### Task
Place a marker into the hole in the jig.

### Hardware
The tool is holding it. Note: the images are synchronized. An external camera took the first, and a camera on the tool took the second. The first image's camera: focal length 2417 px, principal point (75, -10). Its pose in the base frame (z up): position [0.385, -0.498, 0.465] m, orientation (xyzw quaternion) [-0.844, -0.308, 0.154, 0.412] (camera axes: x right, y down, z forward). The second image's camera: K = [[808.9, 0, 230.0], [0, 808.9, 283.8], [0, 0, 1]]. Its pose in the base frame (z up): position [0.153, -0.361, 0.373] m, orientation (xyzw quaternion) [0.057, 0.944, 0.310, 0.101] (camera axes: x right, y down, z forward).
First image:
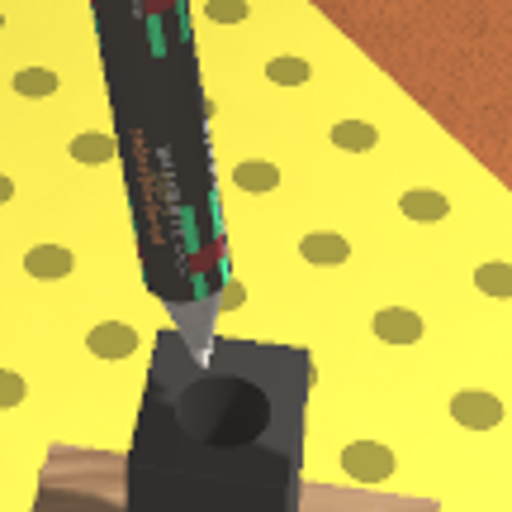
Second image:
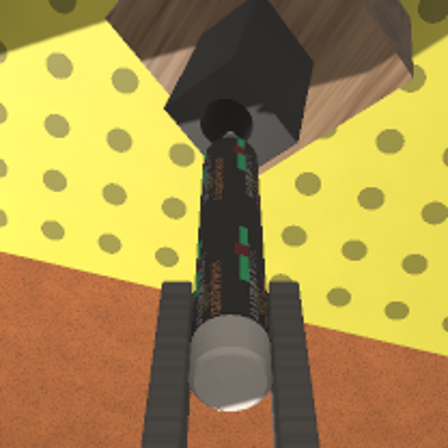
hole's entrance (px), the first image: (223, 410)
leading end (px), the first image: (203, 364)
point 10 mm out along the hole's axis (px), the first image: (224, 371)
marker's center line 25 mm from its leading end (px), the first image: (184, 255)
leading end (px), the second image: (230, 133)
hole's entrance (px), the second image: (226, 124)
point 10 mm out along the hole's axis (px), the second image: (221, 138)
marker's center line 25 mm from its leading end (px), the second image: (230, 168)
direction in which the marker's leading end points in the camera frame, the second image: [0.00, -0.55, 0.84]
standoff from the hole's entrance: 11.0 mm
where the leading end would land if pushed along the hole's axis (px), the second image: (235, 117)
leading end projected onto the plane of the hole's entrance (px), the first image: (202, 407)
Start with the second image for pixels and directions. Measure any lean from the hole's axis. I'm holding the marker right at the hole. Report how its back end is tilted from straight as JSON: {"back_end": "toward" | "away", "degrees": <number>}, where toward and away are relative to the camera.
{"back_end": "toward", "degrees": 7}
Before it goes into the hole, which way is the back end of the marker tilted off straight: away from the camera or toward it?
The back end is tilted 7° toward the camera.
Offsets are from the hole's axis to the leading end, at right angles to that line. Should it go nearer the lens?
No
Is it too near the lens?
Yes
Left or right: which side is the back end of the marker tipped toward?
Right
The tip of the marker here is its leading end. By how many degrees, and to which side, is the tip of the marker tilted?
7° to the left
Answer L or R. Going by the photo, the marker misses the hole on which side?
R
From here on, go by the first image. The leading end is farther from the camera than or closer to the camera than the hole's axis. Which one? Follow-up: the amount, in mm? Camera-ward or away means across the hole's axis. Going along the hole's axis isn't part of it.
0.5 mm farther
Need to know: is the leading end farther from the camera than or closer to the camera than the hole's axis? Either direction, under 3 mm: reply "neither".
neither
